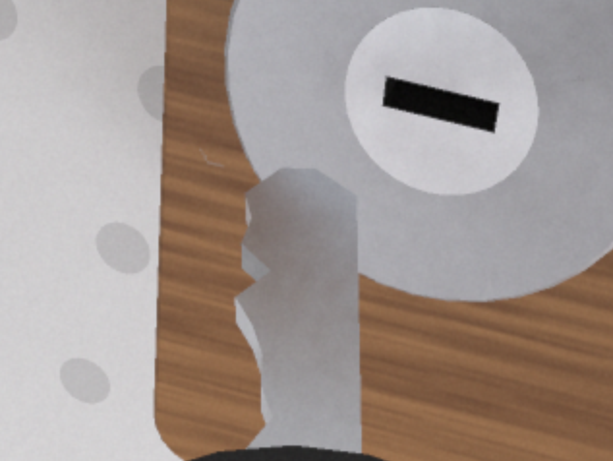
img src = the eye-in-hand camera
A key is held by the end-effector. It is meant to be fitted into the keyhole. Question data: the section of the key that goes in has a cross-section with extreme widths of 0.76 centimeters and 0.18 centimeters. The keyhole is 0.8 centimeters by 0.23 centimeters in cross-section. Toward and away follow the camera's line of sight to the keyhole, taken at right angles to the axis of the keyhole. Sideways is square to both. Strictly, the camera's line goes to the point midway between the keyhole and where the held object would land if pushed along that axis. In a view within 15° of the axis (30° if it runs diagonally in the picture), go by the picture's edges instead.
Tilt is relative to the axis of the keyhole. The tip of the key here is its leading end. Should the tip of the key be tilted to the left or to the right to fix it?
The tip should be tilted to the right.

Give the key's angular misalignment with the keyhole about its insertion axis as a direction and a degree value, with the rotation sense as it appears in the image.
anticlockwise 3 deg

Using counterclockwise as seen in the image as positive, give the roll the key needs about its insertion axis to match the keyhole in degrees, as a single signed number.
-3

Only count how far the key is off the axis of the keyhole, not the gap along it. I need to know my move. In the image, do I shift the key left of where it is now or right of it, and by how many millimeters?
Right of it, 6 mm

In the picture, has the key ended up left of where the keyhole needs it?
Yes

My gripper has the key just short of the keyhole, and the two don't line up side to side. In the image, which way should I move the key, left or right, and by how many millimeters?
Right, 6 mm

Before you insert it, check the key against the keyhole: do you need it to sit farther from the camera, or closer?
Closer
